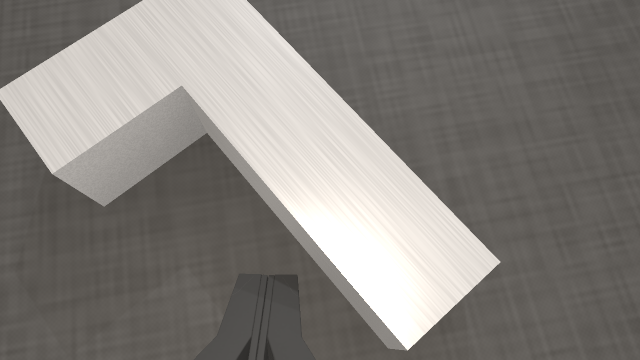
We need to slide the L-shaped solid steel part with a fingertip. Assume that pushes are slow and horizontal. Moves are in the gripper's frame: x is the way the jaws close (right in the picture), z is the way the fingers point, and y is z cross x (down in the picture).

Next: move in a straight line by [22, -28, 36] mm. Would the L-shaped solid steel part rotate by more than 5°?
Yes.

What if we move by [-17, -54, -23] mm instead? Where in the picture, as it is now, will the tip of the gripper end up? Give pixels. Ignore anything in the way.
[133, 170]
